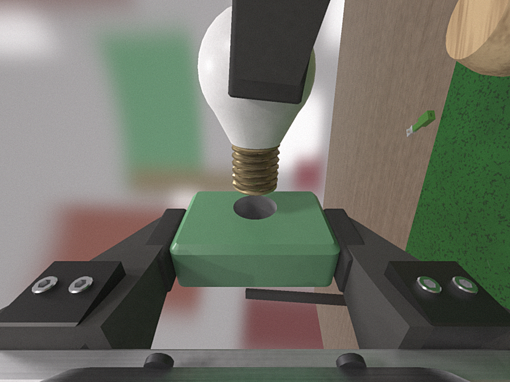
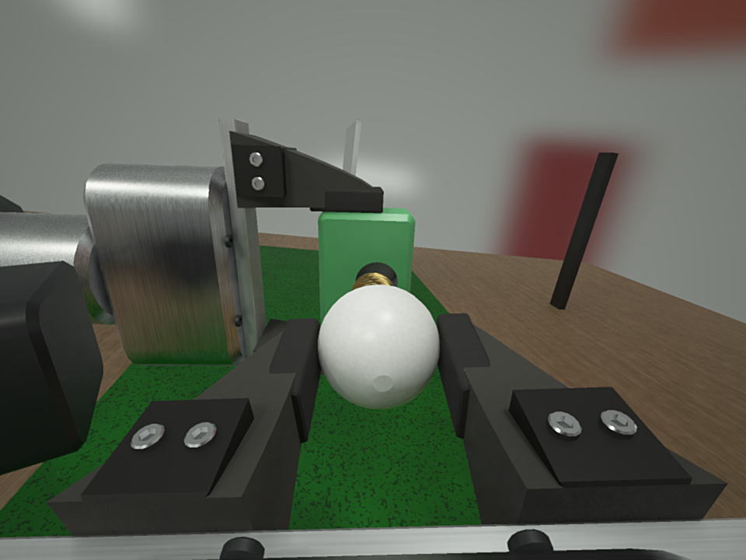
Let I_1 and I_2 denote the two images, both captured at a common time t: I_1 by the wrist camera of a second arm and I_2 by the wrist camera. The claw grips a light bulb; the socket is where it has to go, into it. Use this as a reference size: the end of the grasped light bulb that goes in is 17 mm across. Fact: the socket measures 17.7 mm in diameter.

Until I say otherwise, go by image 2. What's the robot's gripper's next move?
Shift the light bulb 2 mm right. Then push it straight in.
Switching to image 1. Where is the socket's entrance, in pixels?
(255, 206)
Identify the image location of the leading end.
(255, 185)
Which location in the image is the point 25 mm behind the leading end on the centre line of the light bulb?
(256, 116)
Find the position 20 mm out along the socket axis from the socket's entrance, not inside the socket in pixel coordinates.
(255, 160)
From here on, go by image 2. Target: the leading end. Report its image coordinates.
(372, 292)
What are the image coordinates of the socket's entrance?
(376, 282)
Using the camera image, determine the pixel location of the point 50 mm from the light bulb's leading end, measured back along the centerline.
(381, 372)
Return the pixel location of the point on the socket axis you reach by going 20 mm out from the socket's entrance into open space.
(377, 302)
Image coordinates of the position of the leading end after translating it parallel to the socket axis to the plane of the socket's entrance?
(372, 282)
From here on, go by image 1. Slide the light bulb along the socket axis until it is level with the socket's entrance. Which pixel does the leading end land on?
(255, 208)
